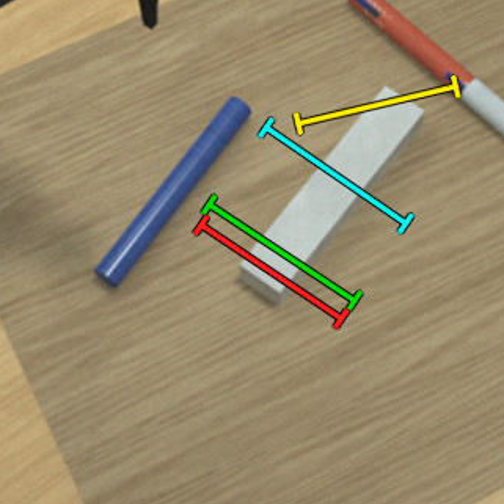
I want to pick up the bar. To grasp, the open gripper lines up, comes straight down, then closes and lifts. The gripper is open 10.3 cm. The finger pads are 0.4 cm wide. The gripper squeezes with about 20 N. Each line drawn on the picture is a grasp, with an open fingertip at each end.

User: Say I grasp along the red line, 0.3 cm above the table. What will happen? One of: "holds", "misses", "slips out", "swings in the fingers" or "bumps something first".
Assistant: holds
